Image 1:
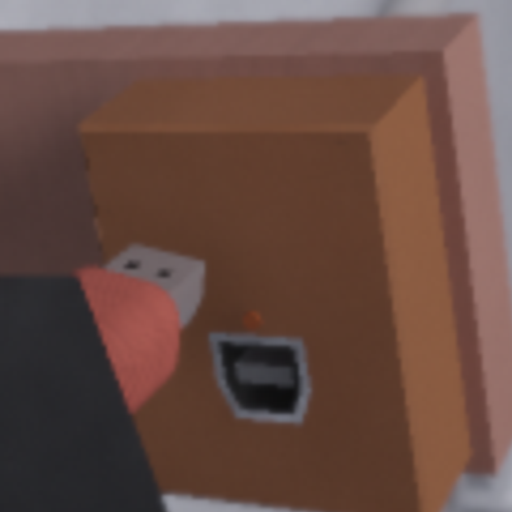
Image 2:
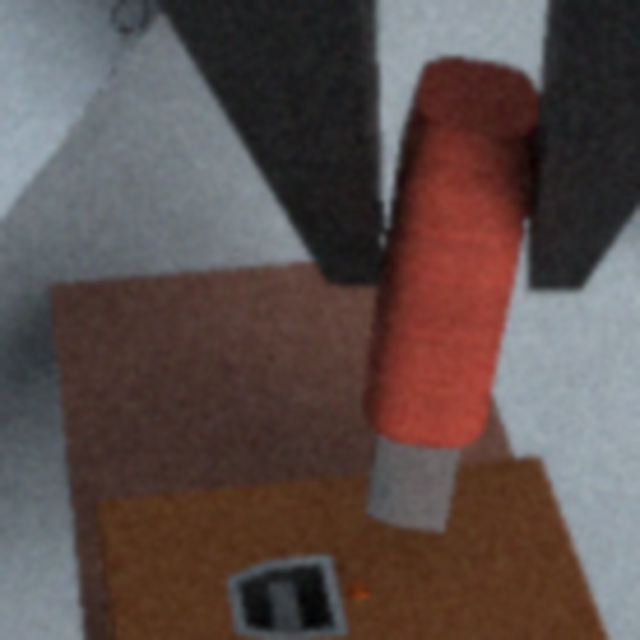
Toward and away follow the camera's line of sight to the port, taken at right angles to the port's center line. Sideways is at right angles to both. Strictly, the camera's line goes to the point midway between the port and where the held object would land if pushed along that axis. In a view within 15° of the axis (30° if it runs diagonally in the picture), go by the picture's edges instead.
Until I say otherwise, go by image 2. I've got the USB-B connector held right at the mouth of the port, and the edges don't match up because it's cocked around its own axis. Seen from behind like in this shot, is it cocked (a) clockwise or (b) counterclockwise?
a
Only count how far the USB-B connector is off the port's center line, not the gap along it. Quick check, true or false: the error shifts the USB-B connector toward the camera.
False
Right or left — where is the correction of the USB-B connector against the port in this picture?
Left
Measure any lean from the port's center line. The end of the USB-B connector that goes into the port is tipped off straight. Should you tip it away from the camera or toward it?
toward
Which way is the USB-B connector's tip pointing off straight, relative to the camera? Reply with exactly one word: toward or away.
away
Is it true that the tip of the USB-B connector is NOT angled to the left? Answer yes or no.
no
